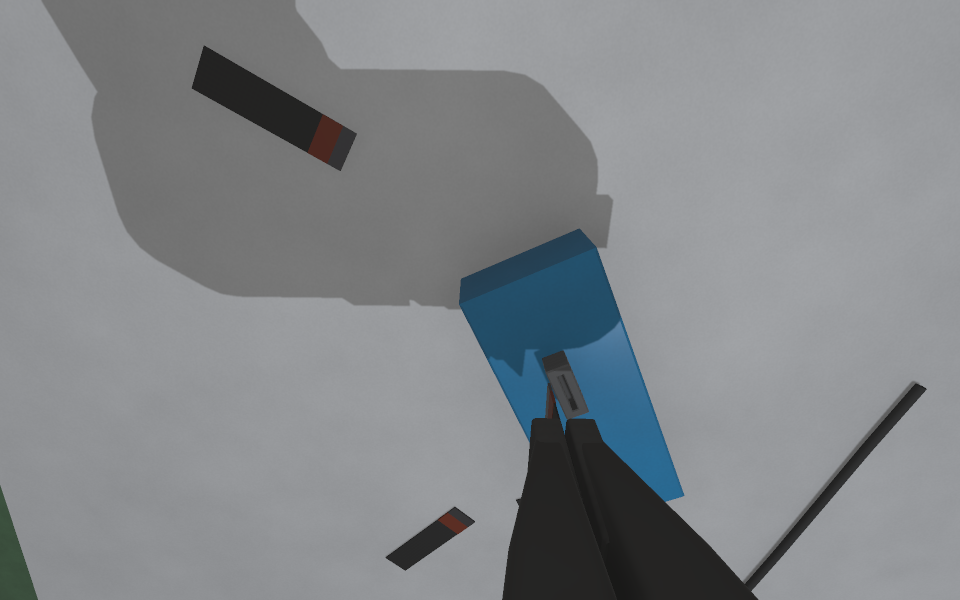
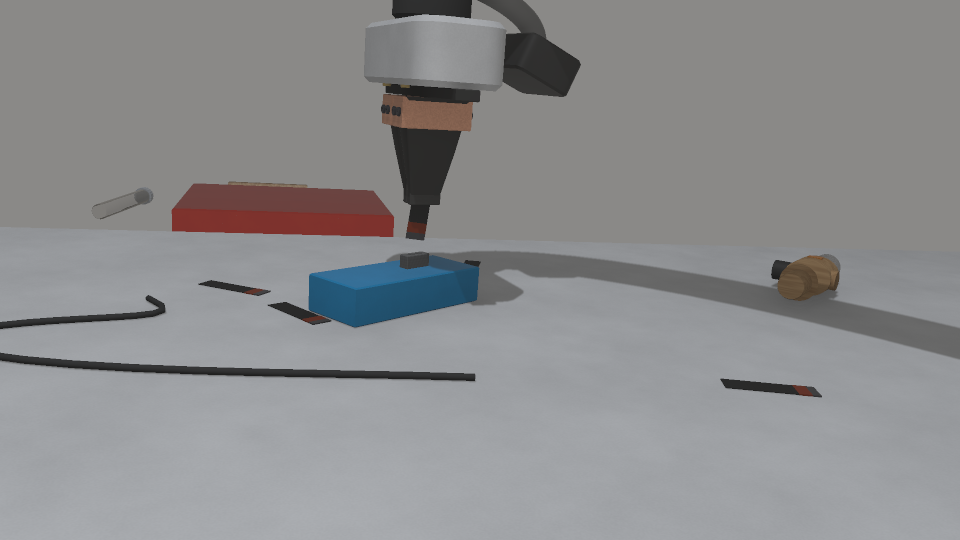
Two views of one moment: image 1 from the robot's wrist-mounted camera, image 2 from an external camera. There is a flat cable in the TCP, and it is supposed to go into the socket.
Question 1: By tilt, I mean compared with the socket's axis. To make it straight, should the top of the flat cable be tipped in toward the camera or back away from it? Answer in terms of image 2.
It should be tipped 4.4 degrees in toward the camera.
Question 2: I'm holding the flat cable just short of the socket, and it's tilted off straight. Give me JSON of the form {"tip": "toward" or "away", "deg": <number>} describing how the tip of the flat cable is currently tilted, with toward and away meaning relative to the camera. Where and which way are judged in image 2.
{"tip": "toward", "deg": 4.4}
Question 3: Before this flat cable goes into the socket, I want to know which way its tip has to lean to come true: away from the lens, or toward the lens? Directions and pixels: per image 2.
Away from the lens
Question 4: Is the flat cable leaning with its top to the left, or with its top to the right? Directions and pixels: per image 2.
Top to the right
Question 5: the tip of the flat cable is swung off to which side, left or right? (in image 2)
left
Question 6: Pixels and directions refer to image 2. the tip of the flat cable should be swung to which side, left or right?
right
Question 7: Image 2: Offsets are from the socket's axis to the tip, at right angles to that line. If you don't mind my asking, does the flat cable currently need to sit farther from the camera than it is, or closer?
closer
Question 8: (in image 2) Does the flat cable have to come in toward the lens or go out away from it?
in
